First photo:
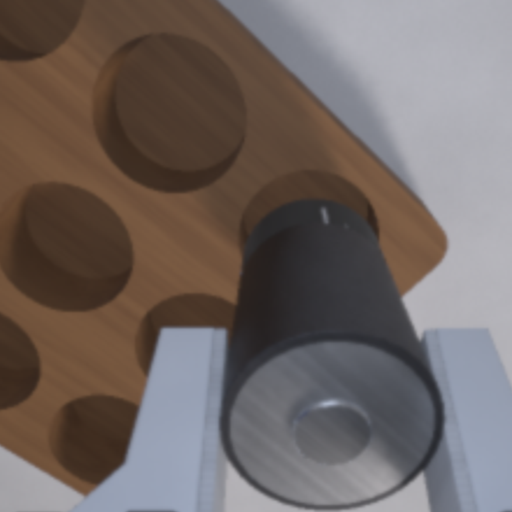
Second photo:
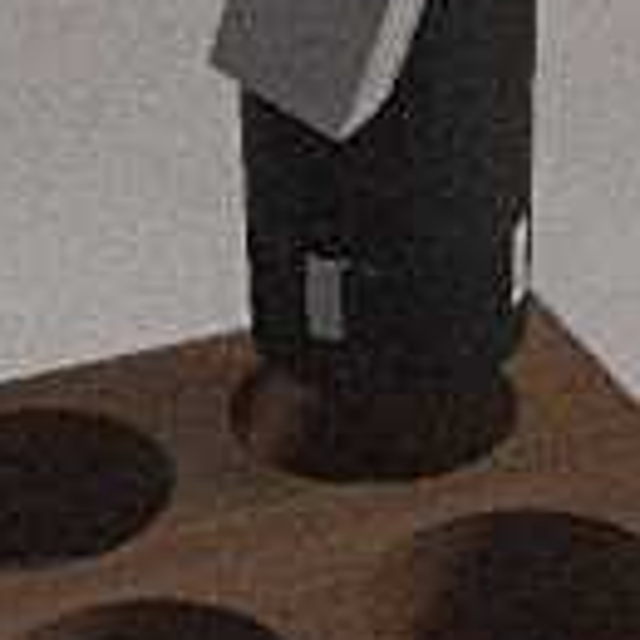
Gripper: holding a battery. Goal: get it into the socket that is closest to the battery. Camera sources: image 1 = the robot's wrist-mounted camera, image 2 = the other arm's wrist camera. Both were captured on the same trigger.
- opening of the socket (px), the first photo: (308, 239)
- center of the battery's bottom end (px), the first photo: (311, 265)
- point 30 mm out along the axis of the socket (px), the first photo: (315, 291)
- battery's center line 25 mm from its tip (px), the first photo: (317, 314)
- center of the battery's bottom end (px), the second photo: (389, 328)
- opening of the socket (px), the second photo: (373, 406)
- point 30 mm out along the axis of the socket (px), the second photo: (369, 179)
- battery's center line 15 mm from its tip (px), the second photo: (387, 212)
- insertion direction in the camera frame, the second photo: [0.06, 0.77, 0.63]
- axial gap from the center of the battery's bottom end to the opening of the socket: 11.2 mm
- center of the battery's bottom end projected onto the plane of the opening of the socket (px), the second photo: (390, 409)
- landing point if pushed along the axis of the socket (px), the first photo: (309, 247)
